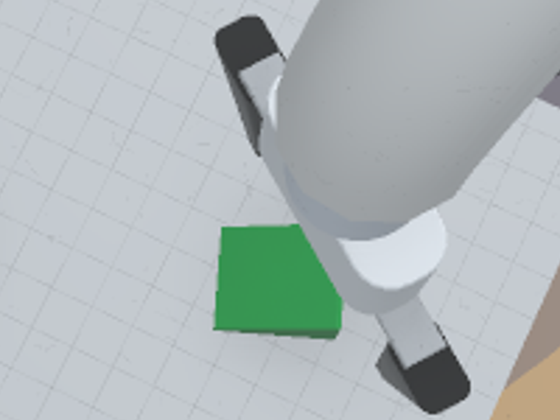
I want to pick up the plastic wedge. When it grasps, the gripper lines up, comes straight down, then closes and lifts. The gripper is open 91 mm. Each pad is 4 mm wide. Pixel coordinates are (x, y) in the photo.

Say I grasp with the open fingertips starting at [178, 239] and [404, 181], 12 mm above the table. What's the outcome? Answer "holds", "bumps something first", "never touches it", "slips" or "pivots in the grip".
never touches it
